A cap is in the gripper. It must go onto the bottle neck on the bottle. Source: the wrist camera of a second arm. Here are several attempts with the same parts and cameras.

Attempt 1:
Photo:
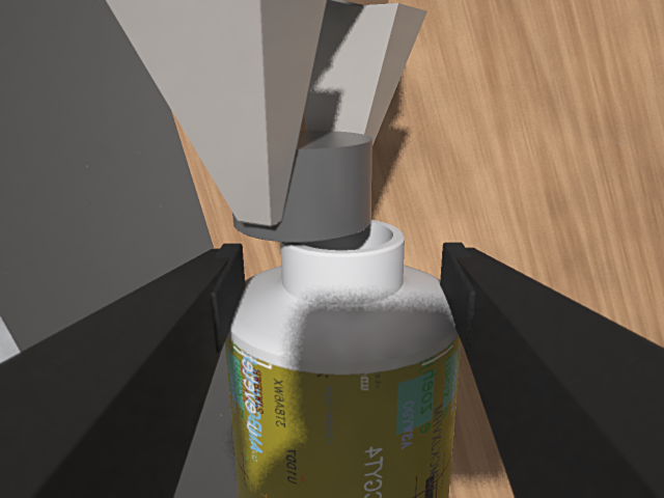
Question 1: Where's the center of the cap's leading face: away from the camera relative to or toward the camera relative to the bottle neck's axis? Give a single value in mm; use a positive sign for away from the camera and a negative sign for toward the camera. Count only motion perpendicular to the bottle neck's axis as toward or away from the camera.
5.5
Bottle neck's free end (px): [342, 233]
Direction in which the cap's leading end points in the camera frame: [0.01, 0.94, 0.33]
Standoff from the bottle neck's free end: 2.3 mm

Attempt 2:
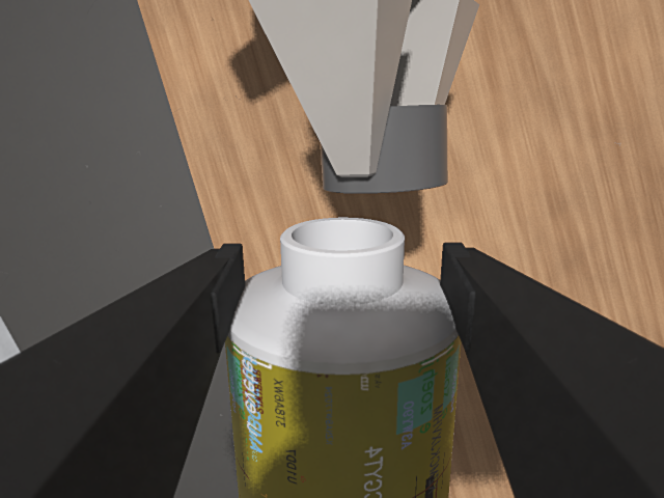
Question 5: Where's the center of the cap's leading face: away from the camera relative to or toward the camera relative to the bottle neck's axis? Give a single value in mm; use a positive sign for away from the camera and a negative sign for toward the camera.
24.7
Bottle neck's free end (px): [342, 233]
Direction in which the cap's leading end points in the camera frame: [0.06, 0.97, 0.22]
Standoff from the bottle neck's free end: 8.5 mm

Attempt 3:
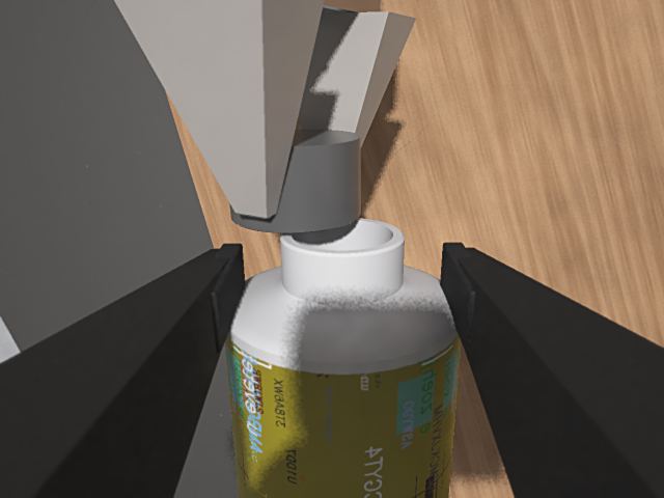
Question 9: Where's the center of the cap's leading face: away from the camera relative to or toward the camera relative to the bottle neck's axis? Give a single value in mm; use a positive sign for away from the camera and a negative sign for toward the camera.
15.7
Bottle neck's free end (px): [342, 233]
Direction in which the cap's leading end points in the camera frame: [0.01, 0.94, 0.33]
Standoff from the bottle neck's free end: 1.6 mm

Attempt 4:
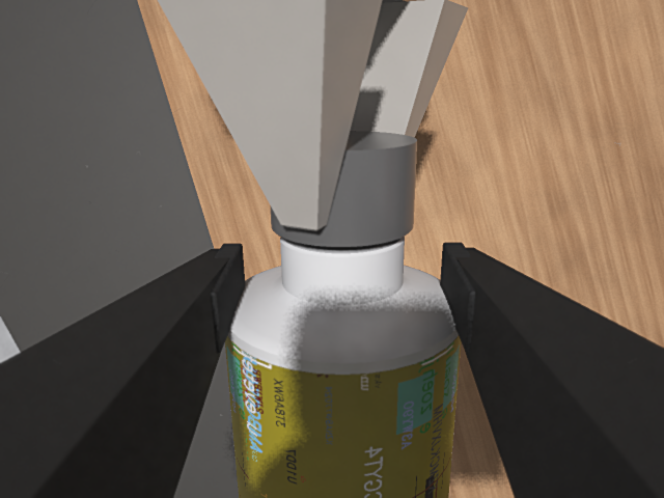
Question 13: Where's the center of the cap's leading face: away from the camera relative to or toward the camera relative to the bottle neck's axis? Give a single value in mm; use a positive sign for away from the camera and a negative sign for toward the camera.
0.0
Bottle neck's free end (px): [342, 233]
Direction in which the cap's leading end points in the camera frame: [0.01, 0.94, 0.33]
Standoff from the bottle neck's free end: 2.7 mm

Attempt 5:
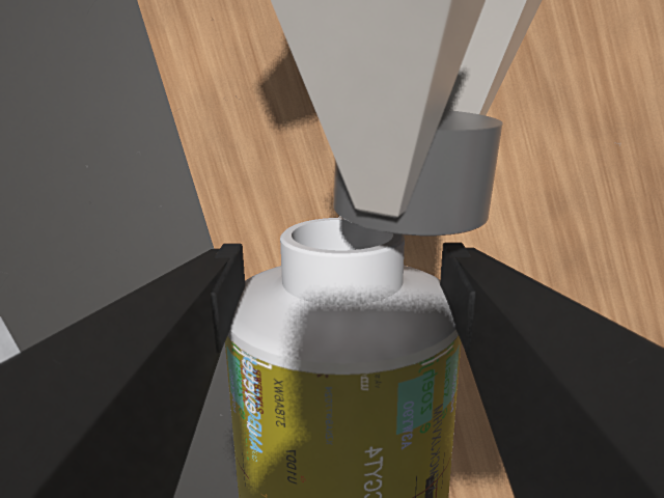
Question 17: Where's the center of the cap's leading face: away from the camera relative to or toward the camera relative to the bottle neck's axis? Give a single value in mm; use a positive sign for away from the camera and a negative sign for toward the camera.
-8.2
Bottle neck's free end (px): [342, 233]
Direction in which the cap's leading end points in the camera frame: [-0.04, 0.93, 0.37]
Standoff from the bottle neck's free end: 9.3 mm

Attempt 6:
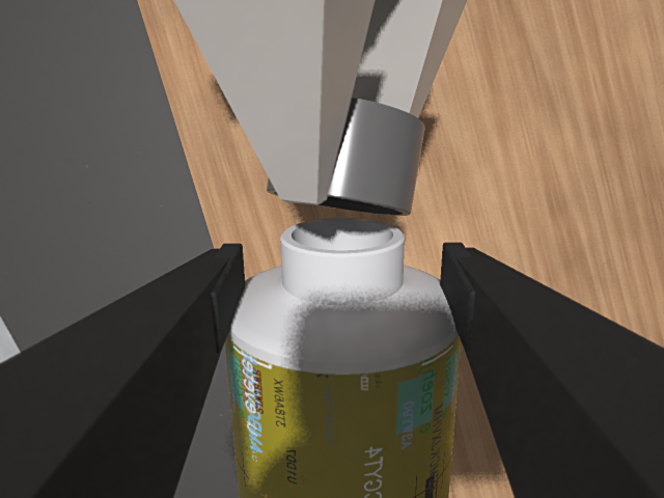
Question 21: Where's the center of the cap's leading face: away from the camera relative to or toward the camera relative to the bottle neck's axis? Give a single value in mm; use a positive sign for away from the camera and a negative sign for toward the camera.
-2.0
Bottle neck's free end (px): [342, 233]
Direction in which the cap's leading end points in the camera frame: [-0.16, 0.99, 0.01]
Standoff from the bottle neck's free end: 9.2 mm

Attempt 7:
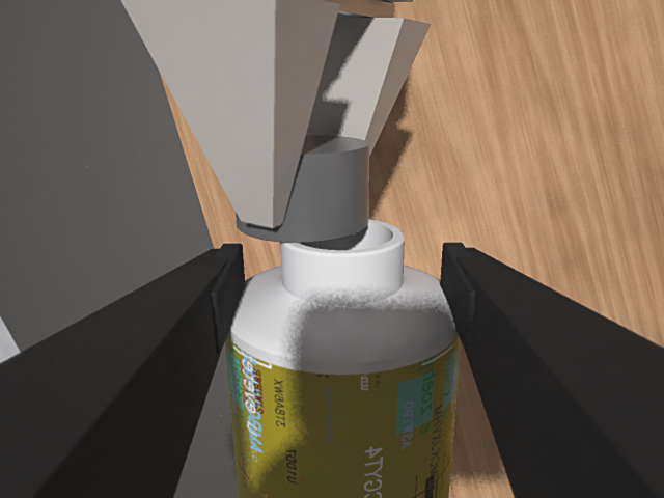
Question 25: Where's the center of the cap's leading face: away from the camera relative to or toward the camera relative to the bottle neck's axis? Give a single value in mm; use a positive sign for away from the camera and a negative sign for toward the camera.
11.6
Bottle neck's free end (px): [342, 233]
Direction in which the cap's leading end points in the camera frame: [0.01, 0.94, 0.33]
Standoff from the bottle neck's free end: 0.1 mm
